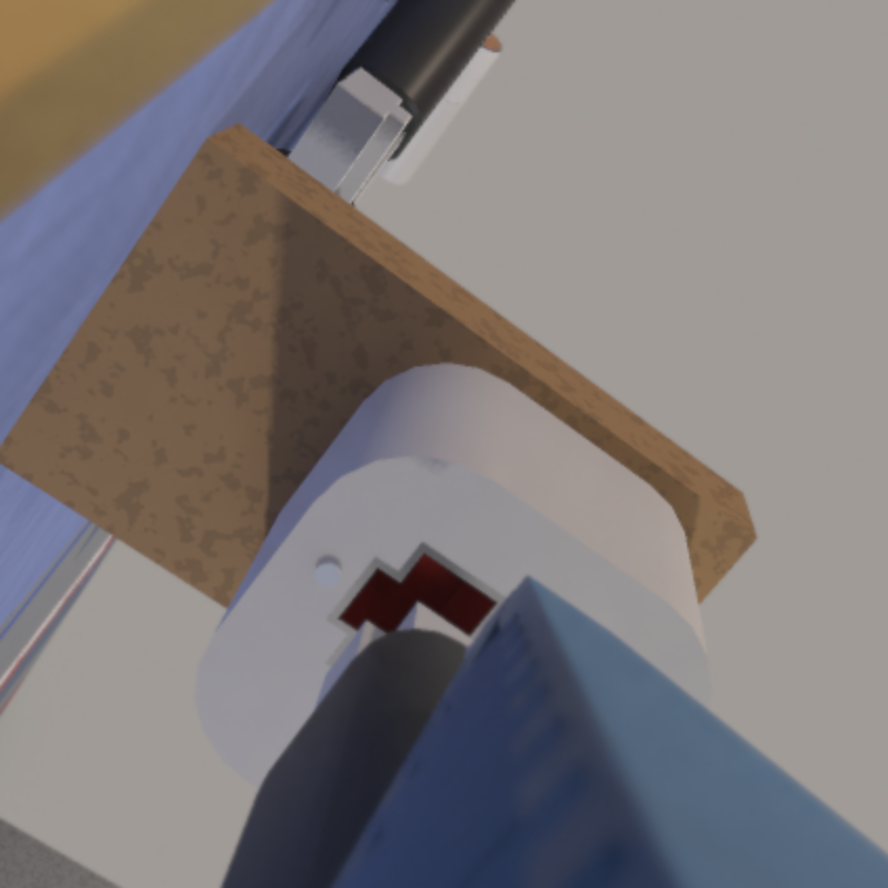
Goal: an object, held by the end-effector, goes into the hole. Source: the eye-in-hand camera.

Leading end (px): (408, 688)
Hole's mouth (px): (417, 632)
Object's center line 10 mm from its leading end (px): (400, 739)
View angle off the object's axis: 20°
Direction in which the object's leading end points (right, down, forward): [-0.10, -0.15, 0.98]
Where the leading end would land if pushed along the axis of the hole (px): (423, 622)
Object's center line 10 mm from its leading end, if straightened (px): (390, 764)
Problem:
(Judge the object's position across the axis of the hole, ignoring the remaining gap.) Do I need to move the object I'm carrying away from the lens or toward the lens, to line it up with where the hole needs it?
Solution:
I need to move it away from the lens.
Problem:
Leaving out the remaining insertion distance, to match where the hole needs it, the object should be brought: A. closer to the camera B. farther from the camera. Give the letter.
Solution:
B
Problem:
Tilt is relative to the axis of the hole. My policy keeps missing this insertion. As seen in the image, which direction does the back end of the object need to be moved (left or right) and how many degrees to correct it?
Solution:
Left, 2 degrees
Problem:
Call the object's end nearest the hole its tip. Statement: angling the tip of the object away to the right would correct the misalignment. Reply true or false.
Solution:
true
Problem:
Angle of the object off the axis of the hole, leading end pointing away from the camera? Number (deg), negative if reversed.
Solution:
11
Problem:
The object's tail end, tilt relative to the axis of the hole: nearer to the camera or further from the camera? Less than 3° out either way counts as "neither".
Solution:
Nearer
